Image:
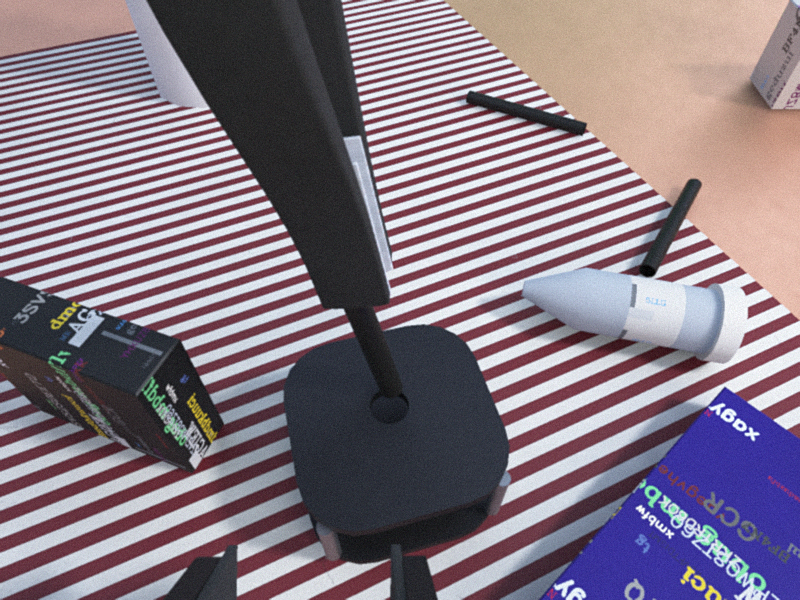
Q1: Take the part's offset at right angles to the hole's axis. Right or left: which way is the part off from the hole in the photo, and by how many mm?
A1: Right, 1 mm
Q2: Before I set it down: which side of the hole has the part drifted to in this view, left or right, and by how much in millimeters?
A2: Right, 1 millimeter
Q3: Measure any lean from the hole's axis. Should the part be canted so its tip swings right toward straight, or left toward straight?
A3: Left
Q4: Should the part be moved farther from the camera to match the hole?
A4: No
